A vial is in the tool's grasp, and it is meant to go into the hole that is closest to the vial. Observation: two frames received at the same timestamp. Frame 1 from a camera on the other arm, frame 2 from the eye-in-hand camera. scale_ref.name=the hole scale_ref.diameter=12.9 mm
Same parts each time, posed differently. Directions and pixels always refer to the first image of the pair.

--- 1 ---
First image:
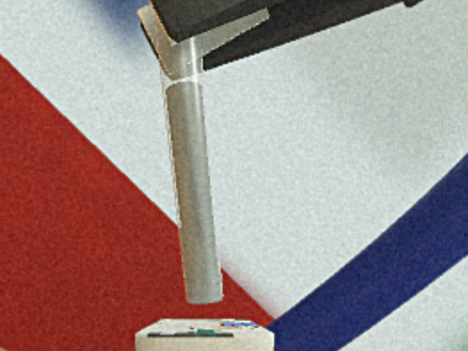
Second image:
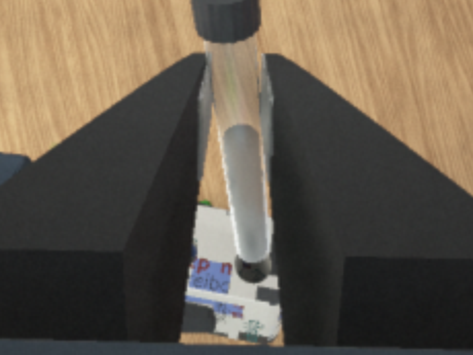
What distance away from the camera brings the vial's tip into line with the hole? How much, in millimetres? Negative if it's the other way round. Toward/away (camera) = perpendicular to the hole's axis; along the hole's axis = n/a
0.6
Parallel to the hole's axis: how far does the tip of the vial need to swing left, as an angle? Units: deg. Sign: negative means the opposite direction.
6
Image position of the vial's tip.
(204, 301)
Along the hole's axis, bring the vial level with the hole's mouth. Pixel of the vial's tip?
(204, 321)

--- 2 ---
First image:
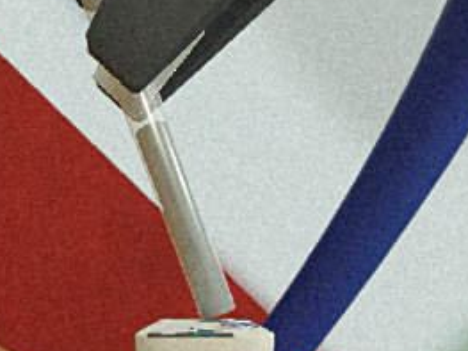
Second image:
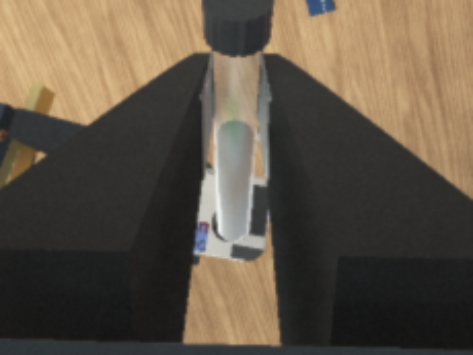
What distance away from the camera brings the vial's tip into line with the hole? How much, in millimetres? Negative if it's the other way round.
-2.1
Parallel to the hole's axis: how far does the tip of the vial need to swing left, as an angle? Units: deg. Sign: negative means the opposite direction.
21
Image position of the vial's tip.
(218, 314)
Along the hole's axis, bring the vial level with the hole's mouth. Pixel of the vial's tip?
(218, 320)
